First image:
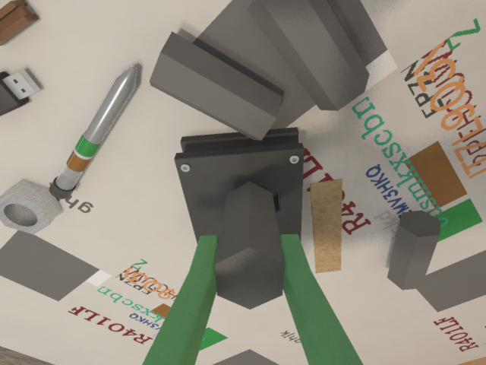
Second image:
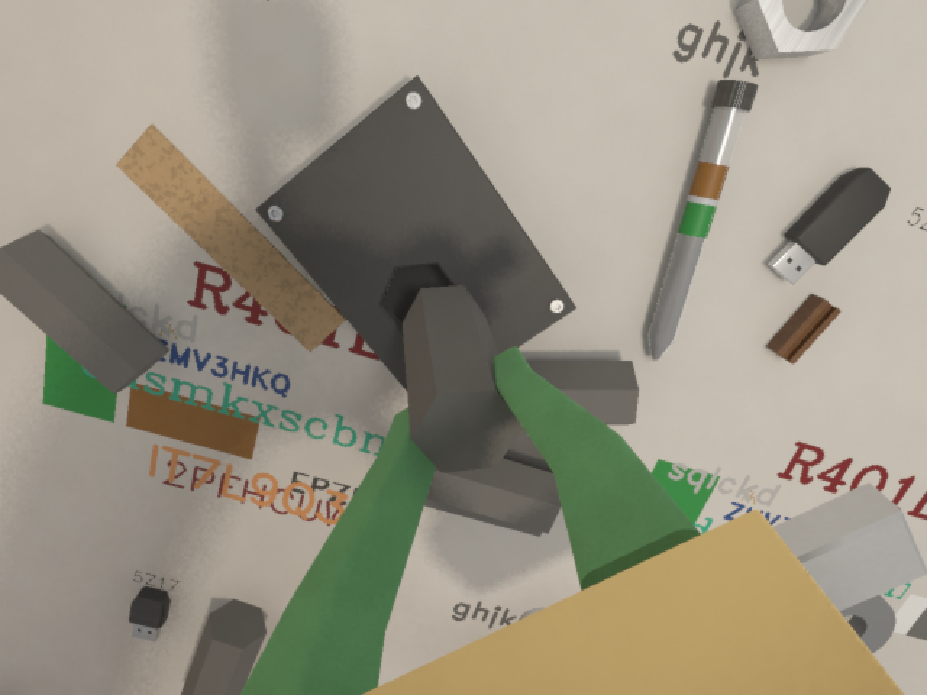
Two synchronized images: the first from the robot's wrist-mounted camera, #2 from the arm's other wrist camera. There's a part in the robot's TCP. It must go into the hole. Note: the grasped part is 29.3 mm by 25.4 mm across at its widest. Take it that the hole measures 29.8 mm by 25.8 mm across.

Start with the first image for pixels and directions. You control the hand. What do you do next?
Swing the part's back end 14° further from the camera, pivoting on its tip. Twist it 4° anticlockwise, as seen from its back end. Shift the part 5 mm to the right and 8 mm further from the camera. Then push it straight in.
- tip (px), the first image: [249, 205]
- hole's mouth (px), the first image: [258, 203]
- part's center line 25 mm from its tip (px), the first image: [249, 228]
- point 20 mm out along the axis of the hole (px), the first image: [260, 226]
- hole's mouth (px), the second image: [420, 301]
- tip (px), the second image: [444, 319]
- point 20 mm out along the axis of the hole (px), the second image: [415, 316]
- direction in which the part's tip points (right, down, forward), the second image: [-0.13, -0.52, 0.85]
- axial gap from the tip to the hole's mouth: 11 mm
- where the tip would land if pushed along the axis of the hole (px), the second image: [445, 311]
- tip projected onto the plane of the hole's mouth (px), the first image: [249, 193]
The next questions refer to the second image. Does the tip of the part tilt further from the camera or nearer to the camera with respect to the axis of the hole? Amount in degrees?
nearer, 9°
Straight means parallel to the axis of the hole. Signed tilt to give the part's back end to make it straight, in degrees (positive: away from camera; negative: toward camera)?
-9°
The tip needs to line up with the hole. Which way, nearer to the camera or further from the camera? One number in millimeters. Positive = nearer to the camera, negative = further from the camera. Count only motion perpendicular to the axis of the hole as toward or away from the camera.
1
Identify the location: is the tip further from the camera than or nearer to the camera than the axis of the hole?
further
